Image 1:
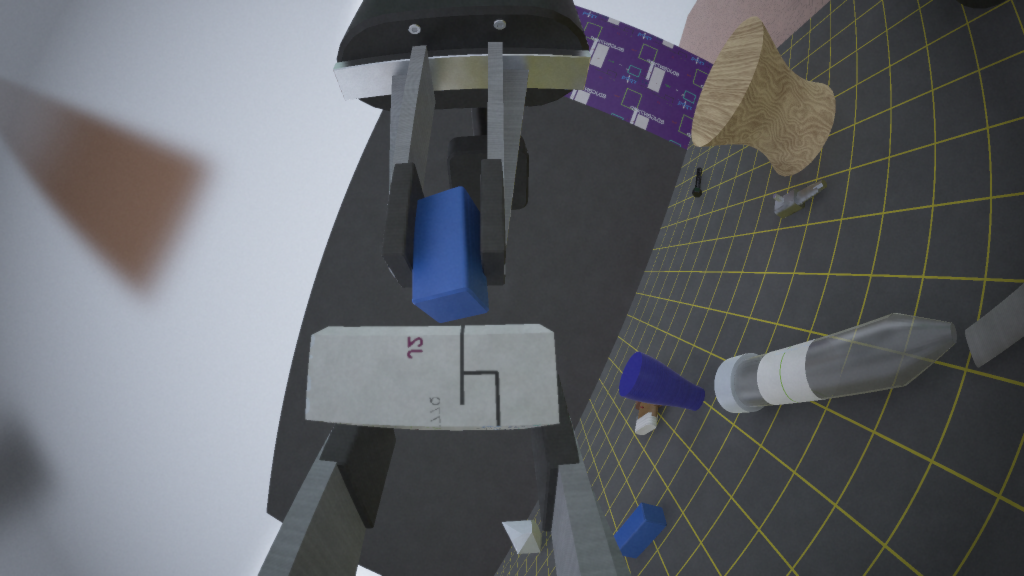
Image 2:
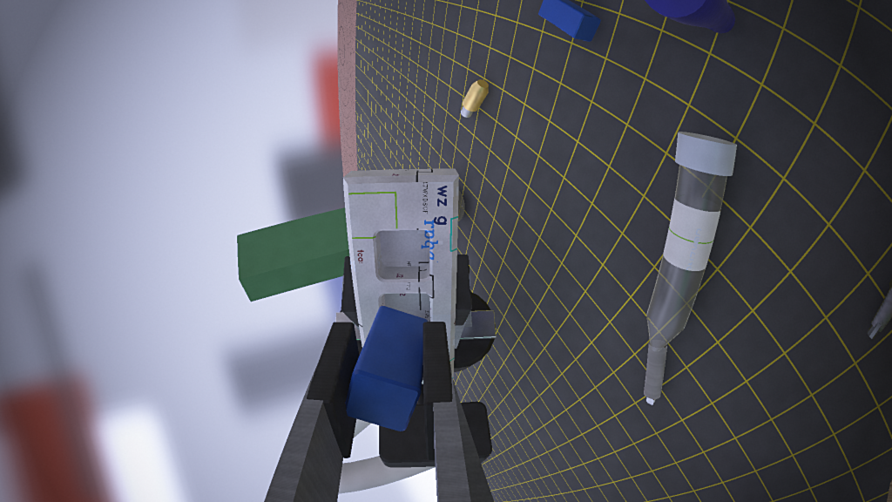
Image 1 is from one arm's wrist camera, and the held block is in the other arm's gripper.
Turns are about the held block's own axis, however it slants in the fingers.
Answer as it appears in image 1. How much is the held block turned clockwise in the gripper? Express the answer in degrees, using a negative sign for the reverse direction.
-19

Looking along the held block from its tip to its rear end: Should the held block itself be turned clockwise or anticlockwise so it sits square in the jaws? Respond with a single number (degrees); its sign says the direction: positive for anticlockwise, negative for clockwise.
-19

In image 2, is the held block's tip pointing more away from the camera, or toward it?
away

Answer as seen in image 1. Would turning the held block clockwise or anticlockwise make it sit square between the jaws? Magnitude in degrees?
clockwise, 19°
